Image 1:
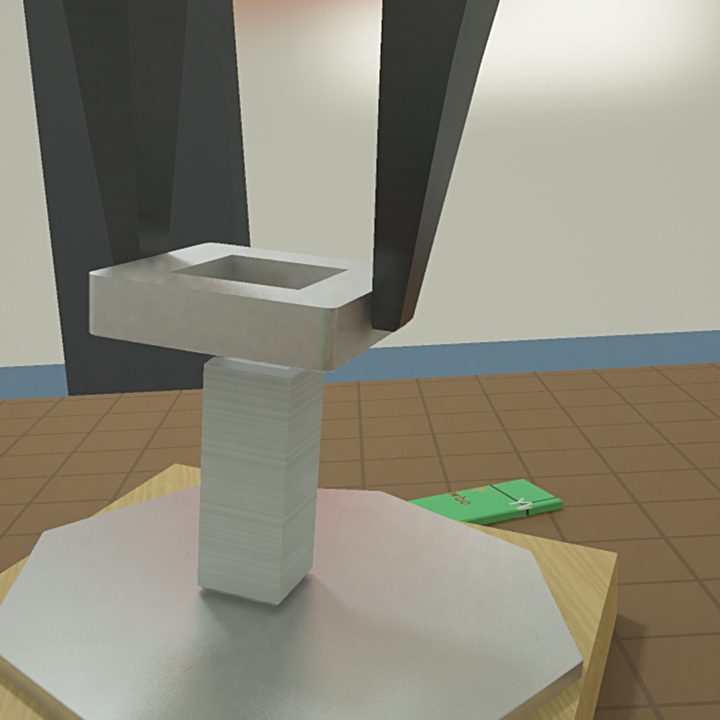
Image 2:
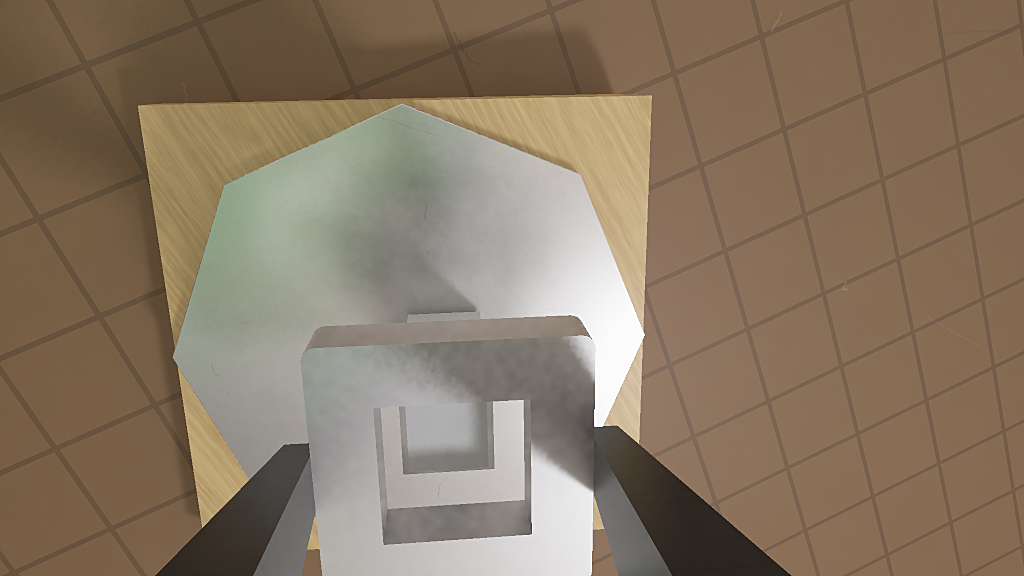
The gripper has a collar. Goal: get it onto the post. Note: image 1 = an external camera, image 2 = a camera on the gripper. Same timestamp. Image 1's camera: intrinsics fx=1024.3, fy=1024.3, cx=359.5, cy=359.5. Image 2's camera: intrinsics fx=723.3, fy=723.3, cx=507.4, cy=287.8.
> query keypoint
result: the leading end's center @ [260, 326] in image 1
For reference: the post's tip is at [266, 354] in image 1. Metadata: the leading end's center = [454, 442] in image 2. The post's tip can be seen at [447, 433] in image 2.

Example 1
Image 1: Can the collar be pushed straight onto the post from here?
Yes. It's lined up and straight, so slide it straight on.

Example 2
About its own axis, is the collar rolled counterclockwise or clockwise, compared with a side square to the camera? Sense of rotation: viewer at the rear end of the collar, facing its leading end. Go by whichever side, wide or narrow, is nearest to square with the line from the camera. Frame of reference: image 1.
Clockwise

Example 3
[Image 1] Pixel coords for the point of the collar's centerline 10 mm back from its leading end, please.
[262, 287]

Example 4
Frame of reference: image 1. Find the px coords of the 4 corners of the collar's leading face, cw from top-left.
[84, 334], [208, 291], [412, 320], [330, 374]

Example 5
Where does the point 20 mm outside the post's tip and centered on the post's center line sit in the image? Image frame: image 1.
[270, 275]

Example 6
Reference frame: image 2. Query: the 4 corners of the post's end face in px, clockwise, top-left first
[404, 398], [486, 394], [488, 466], [409, 471]

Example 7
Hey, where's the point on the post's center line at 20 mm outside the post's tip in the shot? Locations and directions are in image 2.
[448, 476]

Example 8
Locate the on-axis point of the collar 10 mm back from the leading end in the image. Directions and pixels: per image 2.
[455, 464]

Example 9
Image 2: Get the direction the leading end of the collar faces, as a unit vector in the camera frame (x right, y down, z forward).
[-0.09, -0.27, 0.96]

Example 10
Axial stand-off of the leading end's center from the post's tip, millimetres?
7.1 mm

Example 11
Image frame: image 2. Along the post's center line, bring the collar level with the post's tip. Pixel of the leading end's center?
[453, 428]

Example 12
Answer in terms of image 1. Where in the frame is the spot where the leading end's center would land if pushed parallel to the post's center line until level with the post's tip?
[259, 354]
